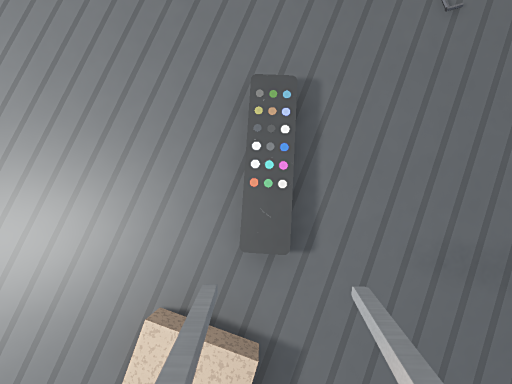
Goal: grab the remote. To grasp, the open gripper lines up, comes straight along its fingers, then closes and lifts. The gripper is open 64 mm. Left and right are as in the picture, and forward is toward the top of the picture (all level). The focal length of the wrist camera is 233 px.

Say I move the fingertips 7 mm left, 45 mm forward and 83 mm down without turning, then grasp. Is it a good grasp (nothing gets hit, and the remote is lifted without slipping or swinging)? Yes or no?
Yes

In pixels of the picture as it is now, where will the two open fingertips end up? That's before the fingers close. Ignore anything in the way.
(228, 206) and (303, 206)
